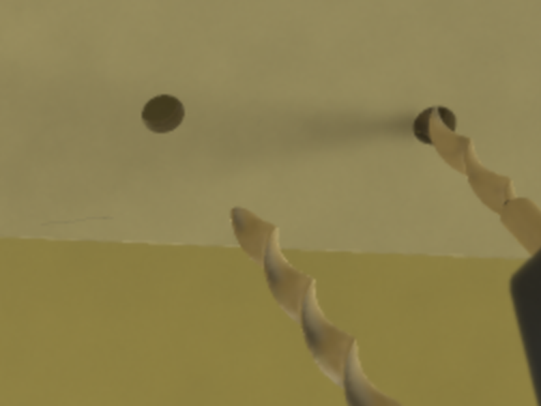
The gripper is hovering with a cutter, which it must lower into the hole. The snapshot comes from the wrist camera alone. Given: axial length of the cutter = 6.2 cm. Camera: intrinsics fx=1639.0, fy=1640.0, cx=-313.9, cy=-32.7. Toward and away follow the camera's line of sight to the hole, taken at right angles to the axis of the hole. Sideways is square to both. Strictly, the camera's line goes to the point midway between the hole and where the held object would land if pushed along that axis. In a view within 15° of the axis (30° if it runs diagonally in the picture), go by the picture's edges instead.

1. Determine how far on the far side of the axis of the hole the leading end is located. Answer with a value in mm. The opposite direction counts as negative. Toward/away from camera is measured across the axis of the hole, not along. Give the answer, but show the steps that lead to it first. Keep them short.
Leading end at (246, 218), hole at (163, 114)
Gap along the axis ≈ 28.2 mm
Pushed straight in, it lands at (163, 85)
Its miss has a component of 25.2 px towards the camera
Scale that way ≈ 8.73 px/mm
Offset = 25.2 / 8.73 = 2.9 mm
So: -2.9

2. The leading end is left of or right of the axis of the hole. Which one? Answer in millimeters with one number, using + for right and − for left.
+1.6
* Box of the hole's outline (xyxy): [141, 94, 184, 133]
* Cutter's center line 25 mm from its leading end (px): (358, 384)
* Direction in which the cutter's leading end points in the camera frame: [0.00, -0.33, 0.94]
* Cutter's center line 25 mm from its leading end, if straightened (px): (352, 387)
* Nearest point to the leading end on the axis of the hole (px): (245, 252)
